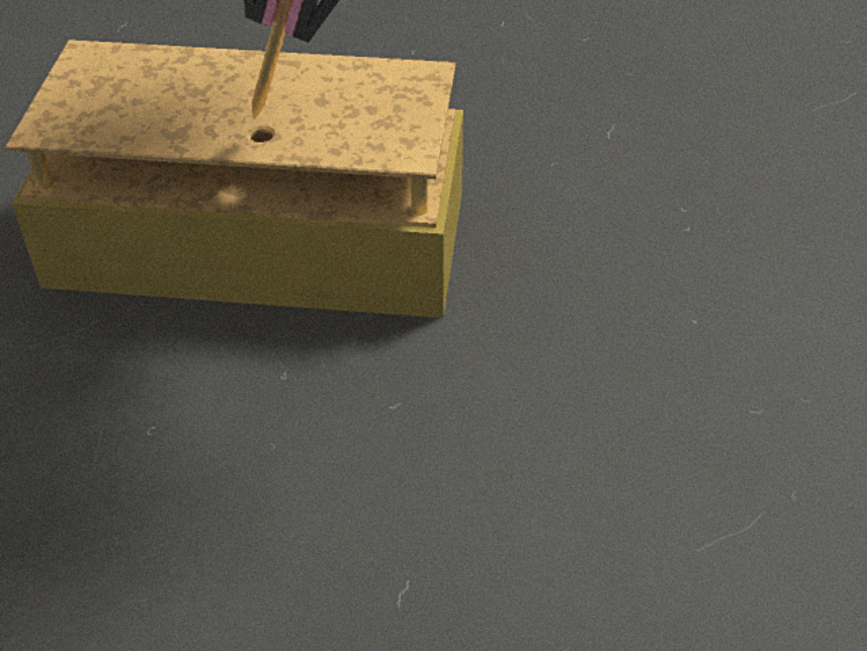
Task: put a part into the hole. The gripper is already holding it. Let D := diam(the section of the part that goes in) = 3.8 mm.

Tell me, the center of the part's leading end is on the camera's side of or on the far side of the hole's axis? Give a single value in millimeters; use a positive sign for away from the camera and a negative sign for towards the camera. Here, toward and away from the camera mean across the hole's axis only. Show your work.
Tip at (253, 118), hole at (261, 133)
Gap along the axis ≈ 7.1 mm
Pushed straight in, it lands at (256, 138)
Its miss has a component of 4.4 px towards the camera
Scale that way ≈ 2.06 px/mm
Offset = 4.4 / 2.06 = 2.1 mm
So: -2.1

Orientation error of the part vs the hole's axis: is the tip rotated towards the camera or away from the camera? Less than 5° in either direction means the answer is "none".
away

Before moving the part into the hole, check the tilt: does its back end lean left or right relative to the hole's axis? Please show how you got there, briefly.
Tip at (253, 118)
30 mm back along its center line: (277, 36)
If it were straight, that would be at (241, 27)
The difference has a component of 34.4 px right
At about 3.75 px/mm, that's 34.4 / 3.75 = 9.2 mm
Its back end leans asin(9.2 / 30) = 18° that way, so its tip points left
So: right
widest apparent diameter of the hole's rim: 23 px
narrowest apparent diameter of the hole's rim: 13 px
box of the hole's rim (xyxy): [250, 127, 272, 140]
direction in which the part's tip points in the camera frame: [-0.32, 0.61, 0.72]
